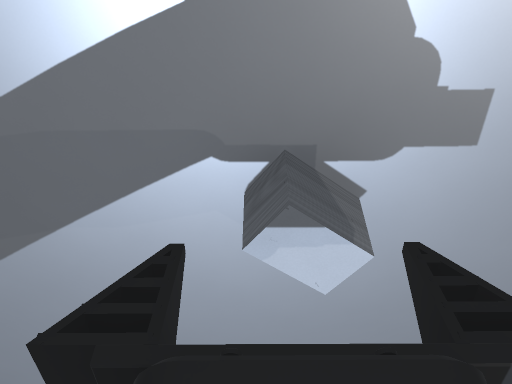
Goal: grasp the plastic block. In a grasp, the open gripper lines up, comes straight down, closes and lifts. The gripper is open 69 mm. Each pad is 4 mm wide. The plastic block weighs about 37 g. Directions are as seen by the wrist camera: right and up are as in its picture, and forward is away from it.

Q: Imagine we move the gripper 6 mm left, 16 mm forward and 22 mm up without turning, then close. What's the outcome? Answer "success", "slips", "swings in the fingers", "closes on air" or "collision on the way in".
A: closes on air

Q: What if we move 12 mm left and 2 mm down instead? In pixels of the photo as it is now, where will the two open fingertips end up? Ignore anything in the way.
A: [148, 253] and [366, 252]
